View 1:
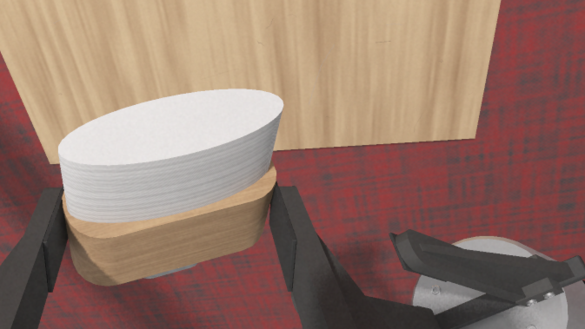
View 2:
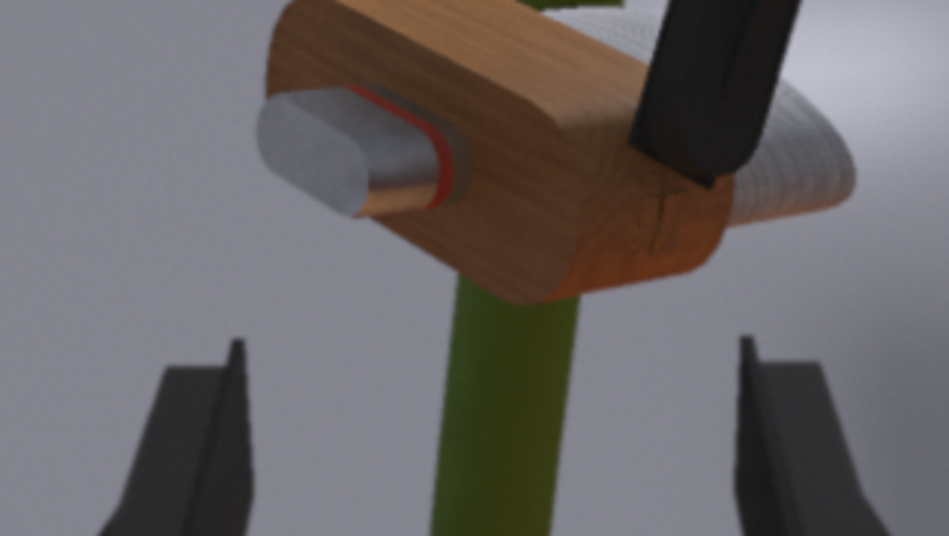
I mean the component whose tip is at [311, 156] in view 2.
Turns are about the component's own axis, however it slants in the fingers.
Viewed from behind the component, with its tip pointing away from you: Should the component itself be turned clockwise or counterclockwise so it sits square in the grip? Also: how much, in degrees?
Clockwise, 19 deg
